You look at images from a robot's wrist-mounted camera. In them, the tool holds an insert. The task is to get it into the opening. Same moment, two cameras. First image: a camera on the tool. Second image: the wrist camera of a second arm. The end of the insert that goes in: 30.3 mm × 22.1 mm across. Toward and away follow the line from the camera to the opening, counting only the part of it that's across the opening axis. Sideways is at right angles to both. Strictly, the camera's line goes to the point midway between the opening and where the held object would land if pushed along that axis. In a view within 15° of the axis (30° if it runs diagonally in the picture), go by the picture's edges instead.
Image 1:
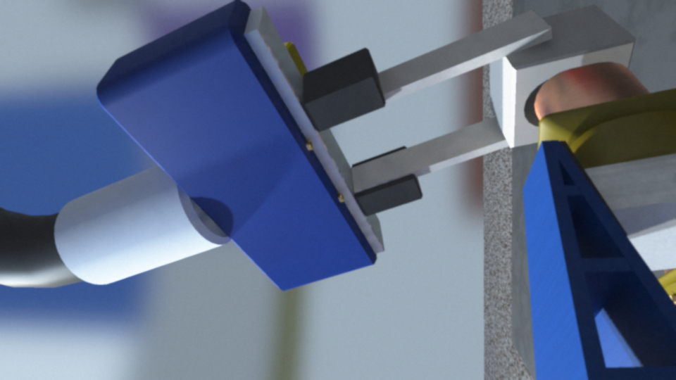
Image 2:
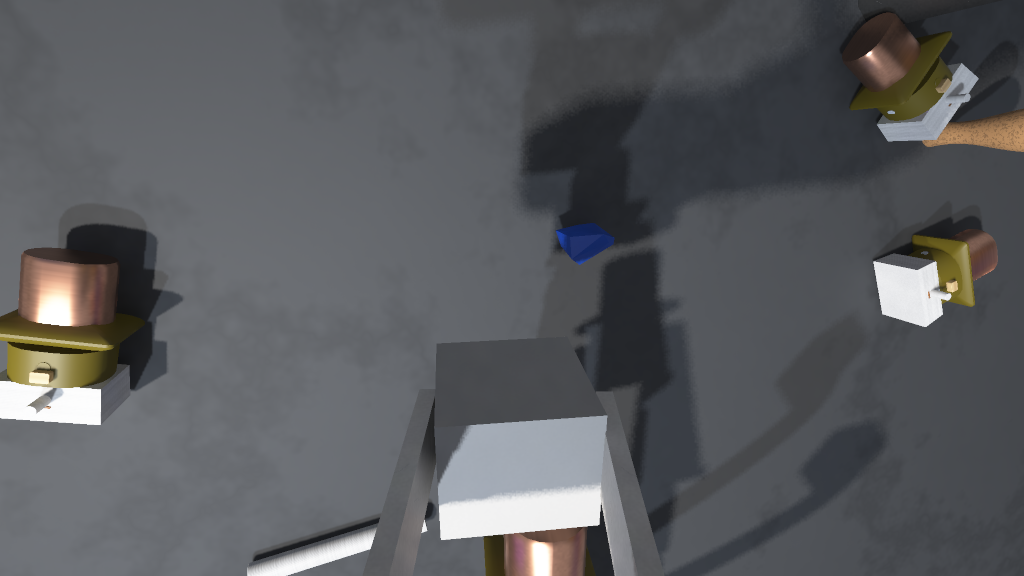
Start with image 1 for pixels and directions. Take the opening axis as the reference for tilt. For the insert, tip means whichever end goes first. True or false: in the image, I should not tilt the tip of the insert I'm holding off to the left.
False
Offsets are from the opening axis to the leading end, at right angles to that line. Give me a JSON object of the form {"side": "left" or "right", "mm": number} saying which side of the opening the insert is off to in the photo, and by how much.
{"side": "right", "mm": 5}
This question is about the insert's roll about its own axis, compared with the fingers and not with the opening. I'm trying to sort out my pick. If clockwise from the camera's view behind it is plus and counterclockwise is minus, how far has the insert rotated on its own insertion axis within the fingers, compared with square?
-15°
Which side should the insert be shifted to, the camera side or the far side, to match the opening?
The far side, 8 mm.
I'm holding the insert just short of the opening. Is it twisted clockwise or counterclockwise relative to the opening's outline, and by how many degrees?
Counterclockwise, 2 degrees.
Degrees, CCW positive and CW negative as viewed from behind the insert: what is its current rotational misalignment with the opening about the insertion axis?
2°
